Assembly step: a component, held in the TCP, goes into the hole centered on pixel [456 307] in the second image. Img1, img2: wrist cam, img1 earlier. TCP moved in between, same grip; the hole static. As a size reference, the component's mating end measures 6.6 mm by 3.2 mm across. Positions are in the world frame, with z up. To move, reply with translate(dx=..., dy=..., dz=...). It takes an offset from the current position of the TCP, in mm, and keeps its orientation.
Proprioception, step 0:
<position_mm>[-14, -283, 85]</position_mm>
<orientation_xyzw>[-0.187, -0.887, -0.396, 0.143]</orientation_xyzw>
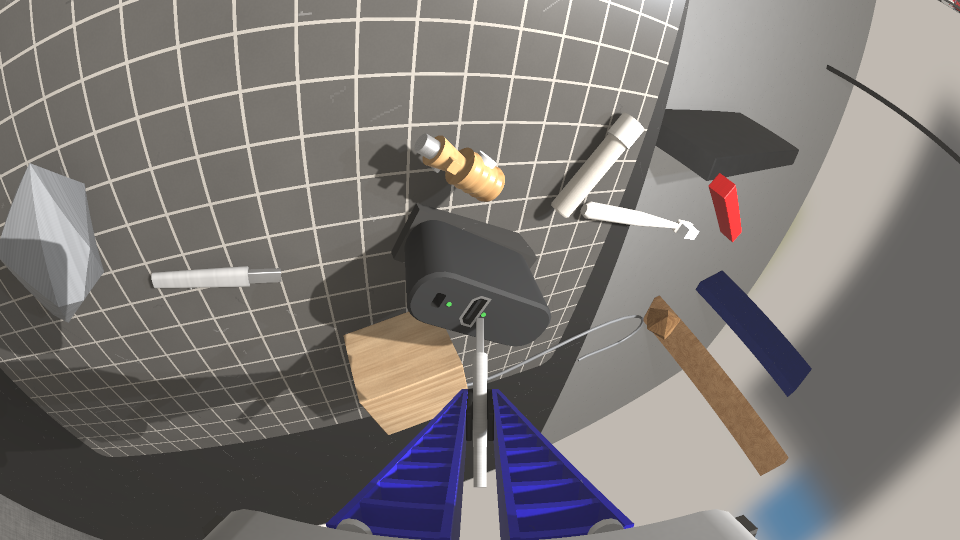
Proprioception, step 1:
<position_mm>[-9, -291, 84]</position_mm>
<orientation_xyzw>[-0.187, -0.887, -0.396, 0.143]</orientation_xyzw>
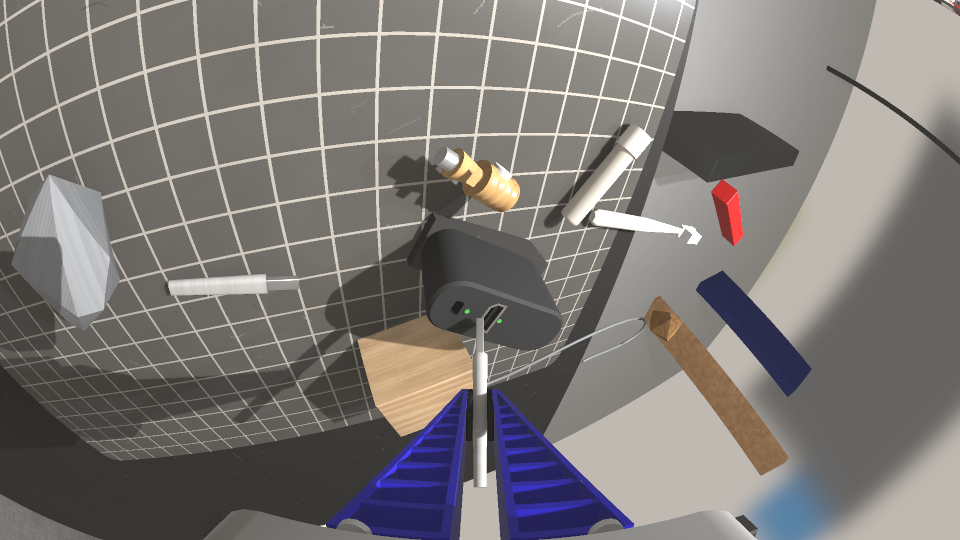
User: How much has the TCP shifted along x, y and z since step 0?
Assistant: [5, -8, -1]
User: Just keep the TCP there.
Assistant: translate(dx=0, dy=0, dz=0)
